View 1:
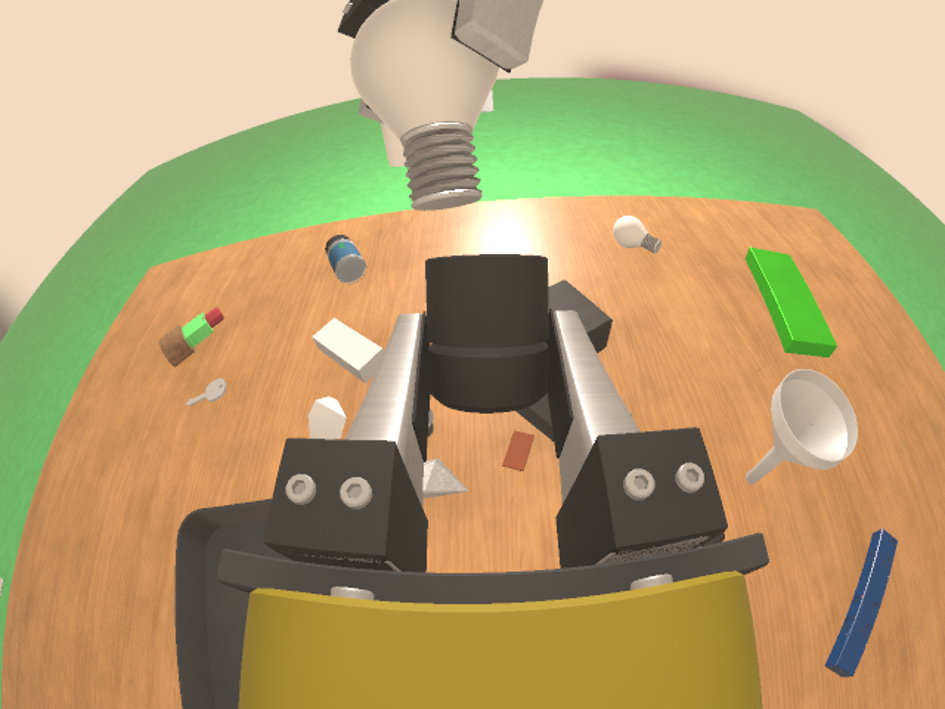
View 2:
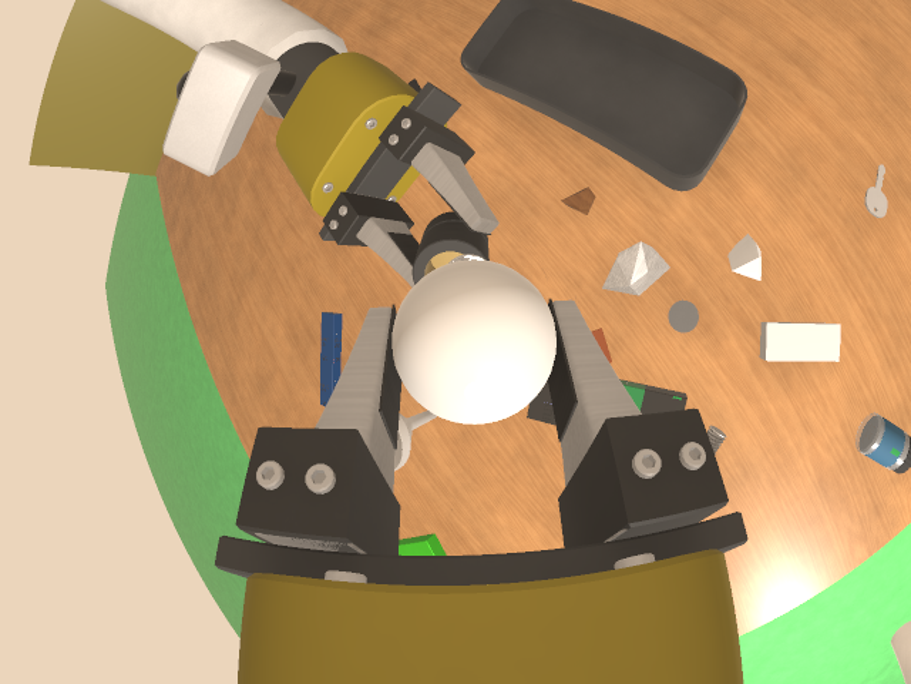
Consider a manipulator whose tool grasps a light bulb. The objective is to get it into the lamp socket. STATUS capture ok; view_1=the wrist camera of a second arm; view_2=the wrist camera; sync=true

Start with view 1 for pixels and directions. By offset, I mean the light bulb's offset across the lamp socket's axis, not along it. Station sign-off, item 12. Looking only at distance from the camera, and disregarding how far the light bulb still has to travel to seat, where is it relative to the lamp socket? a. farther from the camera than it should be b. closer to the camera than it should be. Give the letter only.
a

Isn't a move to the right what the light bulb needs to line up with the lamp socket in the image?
Yes

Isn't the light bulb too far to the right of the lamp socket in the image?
No

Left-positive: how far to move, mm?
-8.5 mm

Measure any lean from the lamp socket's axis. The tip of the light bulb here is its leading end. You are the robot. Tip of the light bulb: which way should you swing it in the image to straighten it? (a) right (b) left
b

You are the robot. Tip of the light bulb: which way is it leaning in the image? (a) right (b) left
a

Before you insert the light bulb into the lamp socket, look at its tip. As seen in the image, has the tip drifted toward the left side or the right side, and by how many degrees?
The right side, 7.3 degrees

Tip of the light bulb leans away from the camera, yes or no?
Yes

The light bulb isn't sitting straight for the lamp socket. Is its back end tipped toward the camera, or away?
Toward

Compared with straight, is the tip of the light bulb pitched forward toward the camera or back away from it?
The tip is pitched back away from the camera.
